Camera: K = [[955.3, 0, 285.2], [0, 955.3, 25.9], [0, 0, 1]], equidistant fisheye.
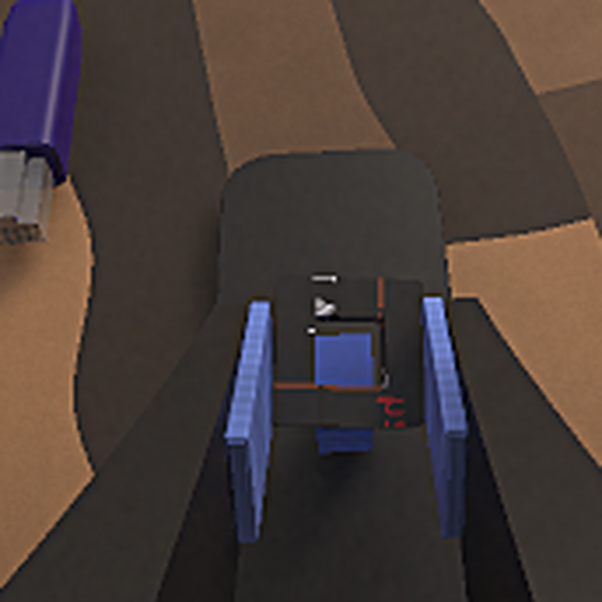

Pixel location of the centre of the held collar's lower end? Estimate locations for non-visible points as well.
(344, 355)
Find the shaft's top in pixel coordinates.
(341, 361)
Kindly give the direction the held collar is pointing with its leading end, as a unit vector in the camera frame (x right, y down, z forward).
[-0.12, 0.46, 0.88]
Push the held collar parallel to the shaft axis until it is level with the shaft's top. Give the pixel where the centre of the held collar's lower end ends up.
(345, 370)
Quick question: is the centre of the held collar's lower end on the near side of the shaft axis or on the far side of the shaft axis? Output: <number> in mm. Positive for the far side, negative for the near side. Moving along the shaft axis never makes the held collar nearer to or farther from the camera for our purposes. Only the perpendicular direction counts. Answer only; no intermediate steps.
-1.4
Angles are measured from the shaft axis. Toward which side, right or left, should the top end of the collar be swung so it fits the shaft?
left
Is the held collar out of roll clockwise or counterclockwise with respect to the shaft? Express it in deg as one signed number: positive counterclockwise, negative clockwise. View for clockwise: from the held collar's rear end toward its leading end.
-1.3
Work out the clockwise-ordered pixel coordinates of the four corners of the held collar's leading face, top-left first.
(273, 281), (416, 286), (417, 428), (268, 426)
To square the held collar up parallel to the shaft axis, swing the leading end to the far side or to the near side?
near side
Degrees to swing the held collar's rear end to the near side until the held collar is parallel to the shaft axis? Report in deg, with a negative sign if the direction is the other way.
-18.5
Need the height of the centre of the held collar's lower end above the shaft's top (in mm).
4.5 mm
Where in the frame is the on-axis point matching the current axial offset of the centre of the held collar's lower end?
(340, 346)
